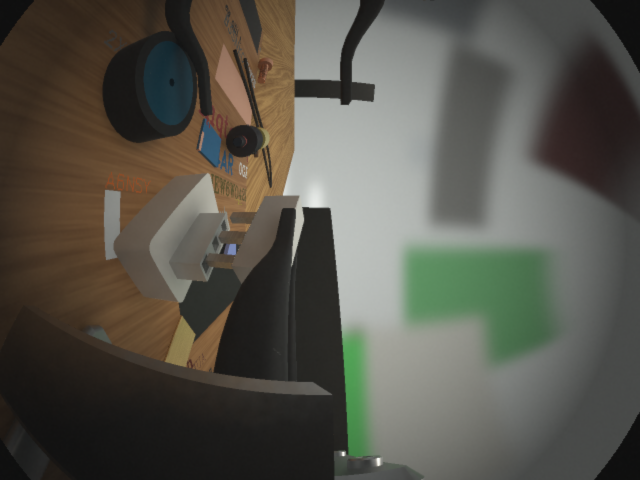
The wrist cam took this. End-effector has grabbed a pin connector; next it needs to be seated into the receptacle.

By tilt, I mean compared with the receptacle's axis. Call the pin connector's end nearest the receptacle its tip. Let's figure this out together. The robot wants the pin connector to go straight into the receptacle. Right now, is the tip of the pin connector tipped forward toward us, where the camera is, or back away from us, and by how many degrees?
Back away from us, 11 degrees.
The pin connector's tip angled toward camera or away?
away
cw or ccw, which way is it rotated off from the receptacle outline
ccw
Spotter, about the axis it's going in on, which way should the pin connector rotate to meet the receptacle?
Clockwise
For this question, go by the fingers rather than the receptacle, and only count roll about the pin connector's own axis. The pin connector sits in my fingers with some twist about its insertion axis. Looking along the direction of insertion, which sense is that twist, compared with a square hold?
Counterclockwise
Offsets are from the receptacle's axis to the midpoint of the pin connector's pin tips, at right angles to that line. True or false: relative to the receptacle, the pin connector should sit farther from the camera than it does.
True
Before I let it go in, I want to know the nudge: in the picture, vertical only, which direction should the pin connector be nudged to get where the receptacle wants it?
Down
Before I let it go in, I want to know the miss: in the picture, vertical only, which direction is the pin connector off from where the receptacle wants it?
Up
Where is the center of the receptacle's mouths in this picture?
[216, 244]
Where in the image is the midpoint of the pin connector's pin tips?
[221, 237]
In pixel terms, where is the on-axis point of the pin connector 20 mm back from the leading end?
[266, 238]
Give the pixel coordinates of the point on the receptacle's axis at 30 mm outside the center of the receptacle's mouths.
[286, 245]
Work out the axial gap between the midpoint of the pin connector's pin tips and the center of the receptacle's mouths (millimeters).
3.3 mm
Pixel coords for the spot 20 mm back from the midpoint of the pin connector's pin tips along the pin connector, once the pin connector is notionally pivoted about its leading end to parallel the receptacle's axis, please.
[269, 238]
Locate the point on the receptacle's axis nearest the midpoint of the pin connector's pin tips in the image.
[223, 244]
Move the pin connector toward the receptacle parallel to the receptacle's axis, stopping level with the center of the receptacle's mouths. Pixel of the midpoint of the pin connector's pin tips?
[214, 237]
